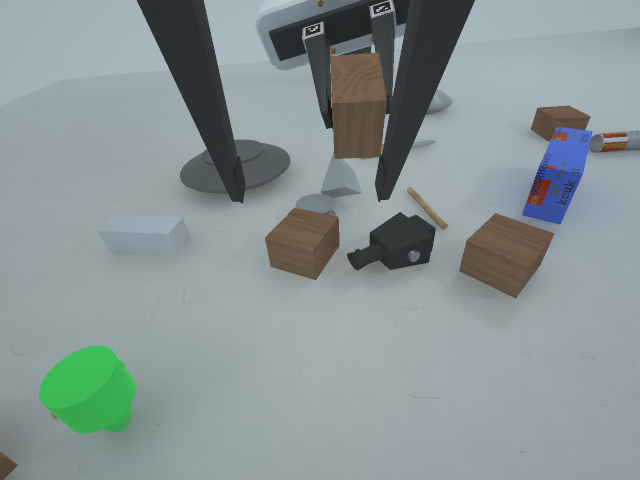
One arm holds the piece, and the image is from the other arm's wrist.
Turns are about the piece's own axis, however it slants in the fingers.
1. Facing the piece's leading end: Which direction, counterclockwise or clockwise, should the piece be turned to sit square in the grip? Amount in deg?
Counterclockwise, 12.7°
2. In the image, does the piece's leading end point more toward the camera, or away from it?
Toward
